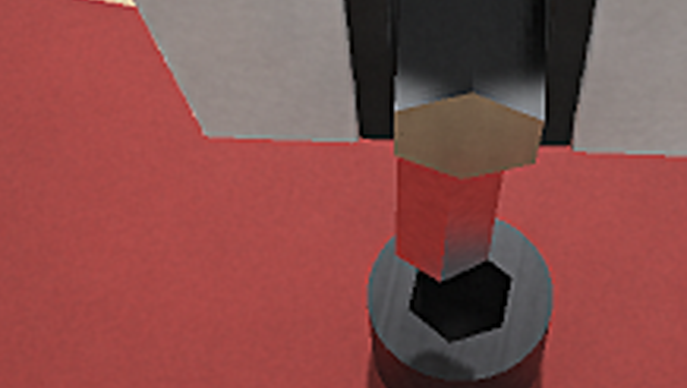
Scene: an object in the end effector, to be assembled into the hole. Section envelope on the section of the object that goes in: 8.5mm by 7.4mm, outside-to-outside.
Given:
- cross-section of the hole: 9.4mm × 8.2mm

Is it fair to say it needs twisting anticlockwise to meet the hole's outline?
No
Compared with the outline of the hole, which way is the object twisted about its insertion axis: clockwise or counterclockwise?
It's twisted counterclockwise.
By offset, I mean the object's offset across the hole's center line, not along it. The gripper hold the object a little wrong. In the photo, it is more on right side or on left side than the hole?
Left side
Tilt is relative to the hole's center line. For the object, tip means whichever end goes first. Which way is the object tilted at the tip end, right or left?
Left
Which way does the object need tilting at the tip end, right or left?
Right
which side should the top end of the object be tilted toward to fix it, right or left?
left
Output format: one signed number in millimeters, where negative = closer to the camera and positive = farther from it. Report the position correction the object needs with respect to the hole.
-1
